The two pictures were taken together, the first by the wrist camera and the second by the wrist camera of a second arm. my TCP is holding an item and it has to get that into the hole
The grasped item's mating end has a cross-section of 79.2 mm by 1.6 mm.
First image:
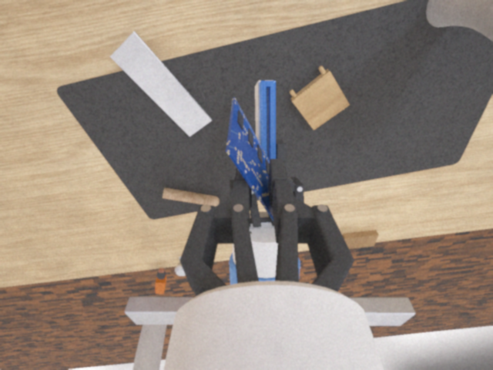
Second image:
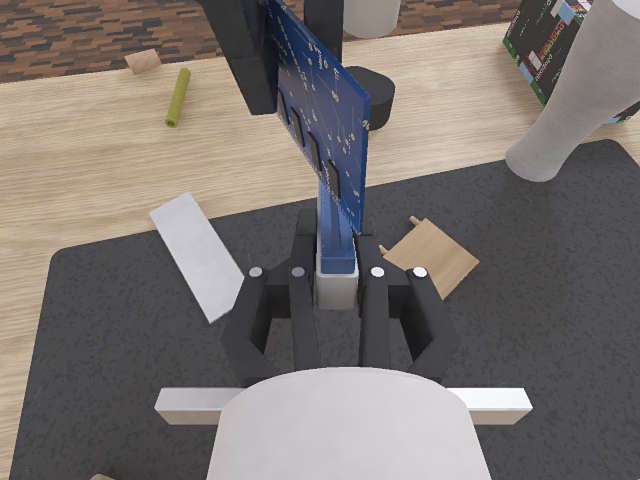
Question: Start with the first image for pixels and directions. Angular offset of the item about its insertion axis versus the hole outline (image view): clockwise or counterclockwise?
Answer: counterclockwise
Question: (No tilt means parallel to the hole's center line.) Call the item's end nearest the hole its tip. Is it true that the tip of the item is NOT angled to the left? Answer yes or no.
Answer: yes
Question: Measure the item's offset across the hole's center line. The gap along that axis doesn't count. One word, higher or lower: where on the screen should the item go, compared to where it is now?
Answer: higher
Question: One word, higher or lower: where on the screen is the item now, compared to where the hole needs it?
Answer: lower
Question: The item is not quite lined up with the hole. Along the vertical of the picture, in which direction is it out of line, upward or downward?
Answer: Downward
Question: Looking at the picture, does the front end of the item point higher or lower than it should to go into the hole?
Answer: higher
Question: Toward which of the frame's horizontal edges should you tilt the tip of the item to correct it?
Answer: Toward the bottom edge
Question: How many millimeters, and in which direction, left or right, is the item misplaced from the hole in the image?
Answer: 10 mm, left
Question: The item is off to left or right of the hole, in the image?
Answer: Left
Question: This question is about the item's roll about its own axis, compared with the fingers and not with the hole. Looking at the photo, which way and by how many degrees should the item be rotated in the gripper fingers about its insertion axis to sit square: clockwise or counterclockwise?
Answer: clockwise, 26°
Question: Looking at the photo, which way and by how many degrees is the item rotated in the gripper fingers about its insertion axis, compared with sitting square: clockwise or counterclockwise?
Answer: counterclockwise, 26°
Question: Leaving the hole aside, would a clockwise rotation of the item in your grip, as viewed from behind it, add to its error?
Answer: No
